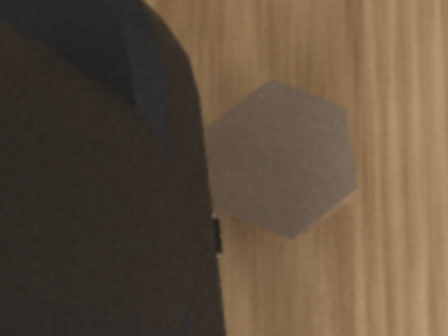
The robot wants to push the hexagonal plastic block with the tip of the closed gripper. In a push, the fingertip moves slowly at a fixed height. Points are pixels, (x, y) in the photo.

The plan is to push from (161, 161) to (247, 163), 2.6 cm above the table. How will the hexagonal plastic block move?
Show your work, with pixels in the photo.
In the photo, it goes mostly right.
The center of mass is at (288, 164).
The push's line passes through the center of mass.
Pushing right, through the center of mass, slides it with almost no turn.
Answer: It slides along with almost no turn.
